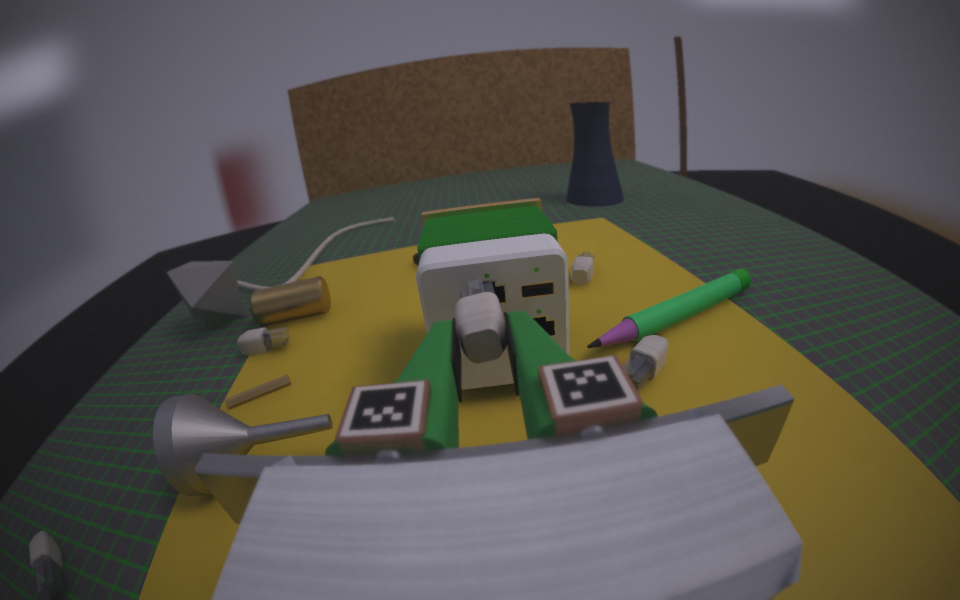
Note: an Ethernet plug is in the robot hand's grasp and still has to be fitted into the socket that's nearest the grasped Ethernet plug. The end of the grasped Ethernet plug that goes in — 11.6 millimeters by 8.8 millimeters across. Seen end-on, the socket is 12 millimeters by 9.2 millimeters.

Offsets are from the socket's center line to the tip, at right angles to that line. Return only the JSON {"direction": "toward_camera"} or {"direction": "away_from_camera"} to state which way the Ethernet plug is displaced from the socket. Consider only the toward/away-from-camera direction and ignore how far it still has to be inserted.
{"direction": "toward_camera"}
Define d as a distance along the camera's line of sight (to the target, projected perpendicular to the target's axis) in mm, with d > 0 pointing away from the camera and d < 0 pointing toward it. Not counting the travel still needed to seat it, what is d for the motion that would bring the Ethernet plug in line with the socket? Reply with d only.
4.4
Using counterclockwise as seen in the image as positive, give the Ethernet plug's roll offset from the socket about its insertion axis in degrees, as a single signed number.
7.7
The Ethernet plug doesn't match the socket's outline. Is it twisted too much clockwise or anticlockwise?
anticlockwise
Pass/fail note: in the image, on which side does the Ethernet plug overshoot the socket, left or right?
Left
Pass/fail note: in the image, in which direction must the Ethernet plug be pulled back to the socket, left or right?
Right
